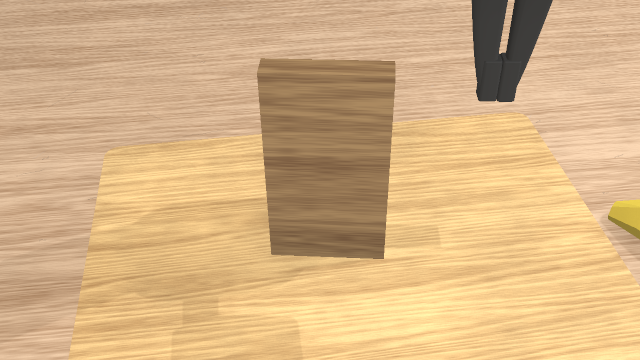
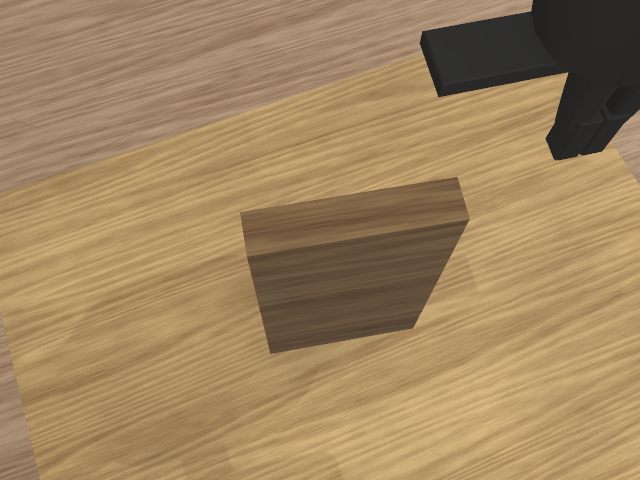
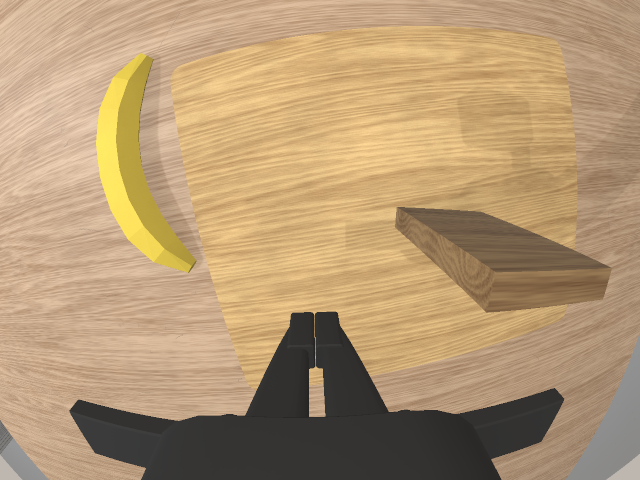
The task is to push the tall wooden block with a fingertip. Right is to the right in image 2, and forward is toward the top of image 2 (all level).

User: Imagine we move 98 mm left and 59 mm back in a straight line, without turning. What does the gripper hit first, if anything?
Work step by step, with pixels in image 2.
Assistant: Path of the gripper's tip: [573, 144] to [297, 300]
Height above the table: 90 mm to 90 mm
After 44 mm, a finger hits the tall wooden block at [457, 177].
Answer: The tall wooden block
